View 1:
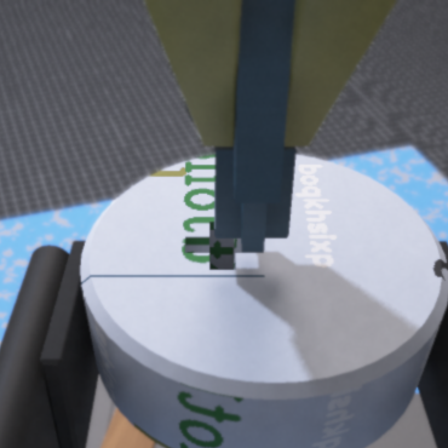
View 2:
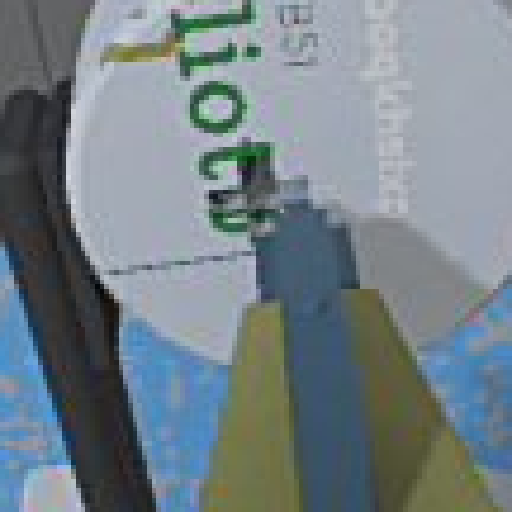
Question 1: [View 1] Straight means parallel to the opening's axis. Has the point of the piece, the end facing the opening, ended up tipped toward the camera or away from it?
Toward the camera

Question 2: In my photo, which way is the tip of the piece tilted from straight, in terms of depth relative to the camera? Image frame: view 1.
Toward the camera

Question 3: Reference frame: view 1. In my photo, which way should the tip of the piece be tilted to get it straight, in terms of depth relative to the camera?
Away from the camera

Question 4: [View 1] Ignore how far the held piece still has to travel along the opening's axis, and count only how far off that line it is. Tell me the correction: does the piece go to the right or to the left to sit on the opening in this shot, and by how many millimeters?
To the left, 3.5 millimeters

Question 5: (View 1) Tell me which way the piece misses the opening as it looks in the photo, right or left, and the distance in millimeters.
Right, 3.5 millimeters

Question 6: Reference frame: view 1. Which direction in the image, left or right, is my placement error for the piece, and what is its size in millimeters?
Right, 3.5 mm

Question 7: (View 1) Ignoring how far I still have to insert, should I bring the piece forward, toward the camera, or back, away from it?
I should bring it back.
